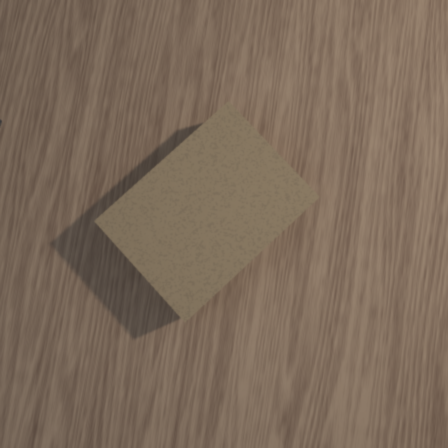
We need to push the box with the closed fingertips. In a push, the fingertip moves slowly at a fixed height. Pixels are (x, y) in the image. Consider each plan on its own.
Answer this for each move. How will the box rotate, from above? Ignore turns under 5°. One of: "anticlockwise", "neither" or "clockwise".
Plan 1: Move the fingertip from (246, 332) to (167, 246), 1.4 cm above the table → clockwise
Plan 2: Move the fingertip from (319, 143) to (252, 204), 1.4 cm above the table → clockwise
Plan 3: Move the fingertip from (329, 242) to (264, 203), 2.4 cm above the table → anticlockwise
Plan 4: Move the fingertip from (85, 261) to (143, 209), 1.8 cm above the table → clockwise
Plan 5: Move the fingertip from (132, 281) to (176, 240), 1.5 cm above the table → neither
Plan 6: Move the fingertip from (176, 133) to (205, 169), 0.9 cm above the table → clockwise
